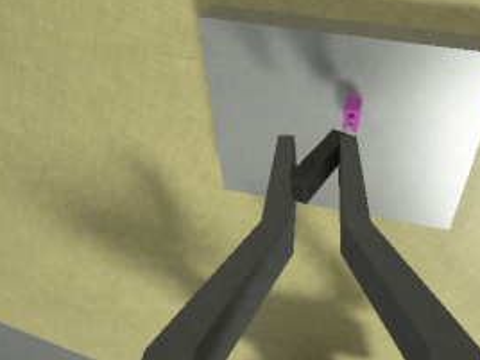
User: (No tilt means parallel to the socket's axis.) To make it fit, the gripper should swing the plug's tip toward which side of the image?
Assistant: Left

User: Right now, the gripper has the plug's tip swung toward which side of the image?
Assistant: Right
